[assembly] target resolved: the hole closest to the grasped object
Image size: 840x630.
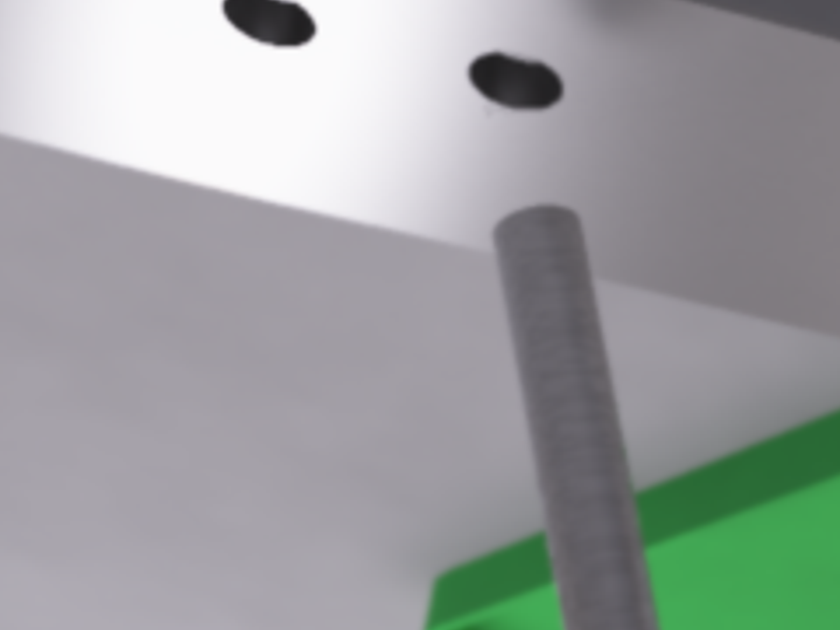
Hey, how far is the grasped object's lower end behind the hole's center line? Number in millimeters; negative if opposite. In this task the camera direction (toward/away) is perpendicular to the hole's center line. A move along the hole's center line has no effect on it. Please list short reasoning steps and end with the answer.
Tip at (536, 229), hole at (515, 81)
Gap along the axis ≈ 8.4 mm
Pushed straight in, it lands at (561, 110)
Its miss has a component of 17.4 px away from the viewer
Scale that way ≈ 9.56 px/mm
Offset = 17.4 / 9.56 = 1.8 mm
So: 1.8

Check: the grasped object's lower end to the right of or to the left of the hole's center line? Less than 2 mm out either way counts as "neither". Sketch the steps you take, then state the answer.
Tip at (536, 229), hole at (515, 81)
Gap along the axis ≈ 8.4 mm
Pushed straight in, it lands at (561, 110)
Its miss has a component of 50.5 px to the right
Scale that way ≈ 16.8 px/mm
Offset = 50.5 / 16.8 = 3.0 mm
So: Right

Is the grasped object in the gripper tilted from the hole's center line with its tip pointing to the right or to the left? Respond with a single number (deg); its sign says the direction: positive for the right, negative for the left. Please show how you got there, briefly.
Tip at (536, 229)
20 mm back along its center line: (594, 537)
If it were straight, that would be at (474, 535)
The difference has a component of 118.1 px to the right
At about 17.85 px/mm, that's 118.1 / 17.85 = 6.6 mm
Its rear end leans asin(6.6 / 20) = 19° that way, so its tip points to the left
So: -19

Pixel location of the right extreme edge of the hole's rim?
(563, 93)

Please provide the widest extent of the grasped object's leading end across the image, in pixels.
90

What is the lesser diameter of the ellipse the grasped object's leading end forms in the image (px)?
46

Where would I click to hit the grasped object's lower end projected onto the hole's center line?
(489, 202)
